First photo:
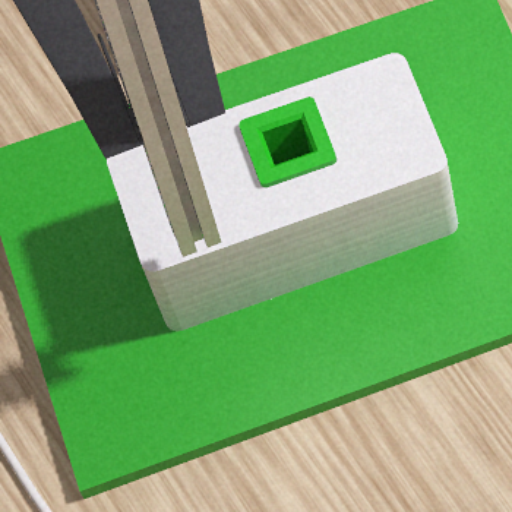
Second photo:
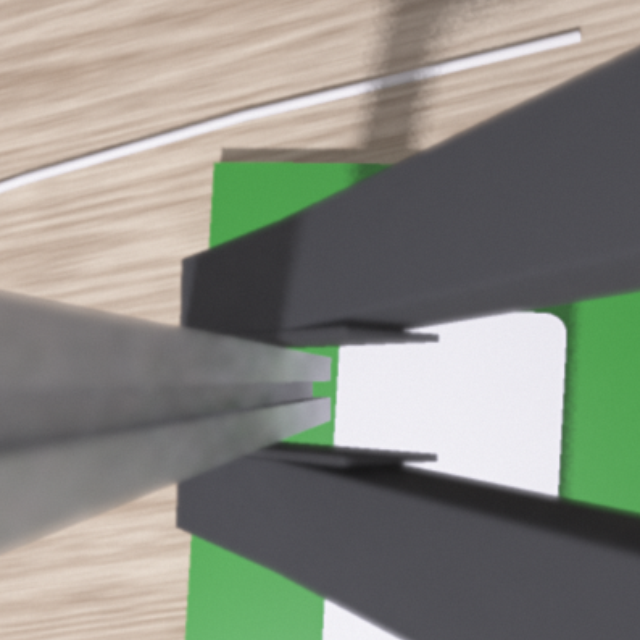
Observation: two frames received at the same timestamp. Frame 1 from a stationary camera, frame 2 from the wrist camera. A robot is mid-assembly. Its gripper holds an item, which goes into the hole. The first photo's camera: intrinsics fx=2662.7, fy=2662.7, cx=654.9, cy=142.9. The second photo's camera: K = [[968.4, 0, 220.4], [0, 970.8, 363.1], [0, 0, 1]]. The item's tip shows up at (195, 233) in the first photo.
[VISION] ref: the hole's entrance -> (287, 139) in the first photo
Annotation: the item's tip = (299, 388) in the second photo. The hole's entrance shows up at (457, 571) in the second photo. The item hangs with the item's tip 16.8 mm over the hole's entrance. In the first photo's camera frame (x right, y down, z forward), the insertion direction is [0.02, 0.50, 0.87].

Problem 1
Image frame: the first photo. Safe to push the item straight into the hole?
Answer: Not yet. Twist the item 2° clockwise, as seen from its rear end. Move the item 28.6 mm right and 27.7 mm away from the camera. Then push it straight in.
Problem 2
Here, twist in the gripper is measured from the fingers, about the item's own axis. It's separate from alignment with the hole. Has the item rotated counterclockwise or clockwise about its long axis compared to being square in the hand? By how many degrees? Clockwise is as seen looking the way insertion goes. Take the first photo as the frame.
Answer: 0°
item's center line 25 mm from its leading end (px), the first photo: (179, 183)
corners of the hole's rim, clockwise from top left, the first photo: (261, 130), (300, 116), (313, 149), (273, 163)
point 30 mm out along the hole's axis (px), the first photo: (270, 79)
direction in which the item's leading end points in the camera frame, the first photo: [0.00, 0.50, 0.86]
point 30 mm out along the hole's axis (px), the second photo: (462, 609)
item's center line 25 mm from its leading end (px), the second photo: (274, 390)
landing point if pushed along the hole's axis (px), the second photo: (312, 389)
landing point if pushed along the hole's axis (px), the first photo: (207, 264)
